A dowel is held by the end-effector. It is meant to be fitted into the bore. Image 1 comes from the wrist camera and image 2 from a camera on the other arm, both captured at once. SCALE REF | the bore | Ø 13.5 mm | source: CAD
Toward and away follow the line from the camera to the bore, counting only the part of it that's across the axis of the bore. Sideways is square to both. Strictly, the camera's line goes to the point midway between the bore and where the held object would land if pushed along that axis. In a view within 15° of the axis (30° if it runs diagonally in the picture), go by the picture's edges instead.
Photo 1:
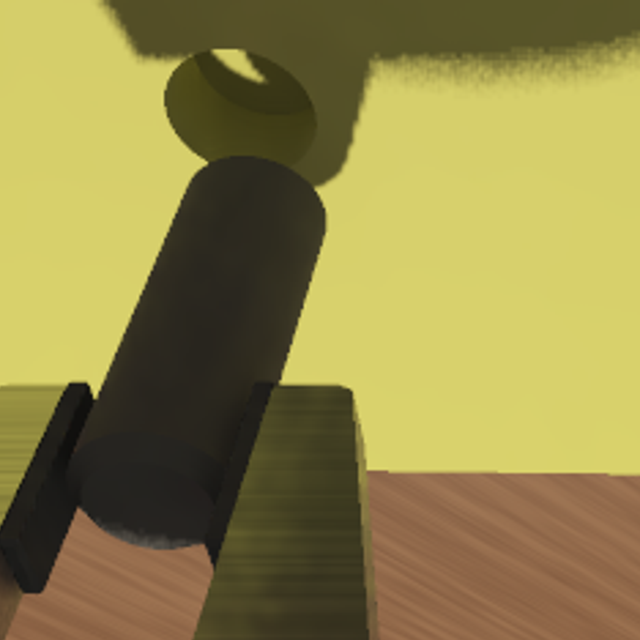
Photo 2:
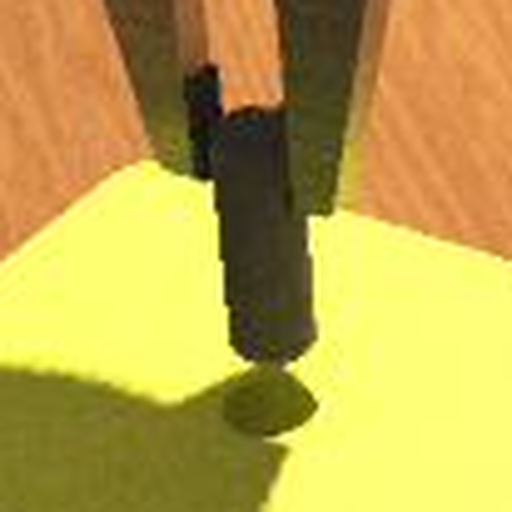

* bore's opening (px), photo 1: (240, 113)
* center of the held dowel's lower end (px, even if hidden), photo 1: (260, 203)
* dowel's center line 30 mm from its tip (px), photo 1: (172, 443)
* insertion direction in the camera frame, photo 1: [0.00, -0.67, 0.74]
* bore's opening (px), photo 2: (269, 407)
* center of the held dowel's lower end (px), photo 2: (274, 346)
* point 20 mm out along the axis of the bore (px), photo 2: (258, 289)
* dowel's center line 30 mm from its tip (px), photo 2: (257, 164)
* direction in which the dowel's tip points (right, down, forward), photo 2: [-0.03, 0.82, 0.58]
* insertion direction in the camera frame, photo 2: [-0.03, 0.82, 0.58]
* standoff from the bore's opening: 6.3 mm
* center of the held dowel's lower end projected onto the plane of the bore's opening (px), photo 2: (277, 382)
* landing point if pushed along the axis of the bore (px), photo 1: (274, 162)
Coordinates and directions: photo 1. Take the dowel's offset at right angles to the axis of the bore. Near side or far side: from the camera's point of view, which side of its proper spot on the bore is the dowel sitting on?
Far side
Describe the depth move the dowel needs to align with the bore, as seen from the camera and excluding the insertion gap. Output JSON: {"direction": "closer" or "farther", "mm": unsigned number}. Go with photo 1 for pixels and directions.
{"direction": "closer", "mm": 3.8}
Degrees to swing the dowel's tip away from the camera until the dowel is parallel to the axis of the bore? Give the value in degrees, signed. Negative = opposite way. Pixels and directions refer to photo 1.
0
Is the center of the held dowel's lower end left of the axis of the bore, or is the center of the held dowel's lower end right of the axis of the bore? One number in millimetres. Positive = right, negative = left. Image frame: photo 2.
1.5
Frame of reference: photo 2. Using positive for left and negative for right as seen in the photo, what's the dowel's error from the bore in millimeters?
-1.5 mm
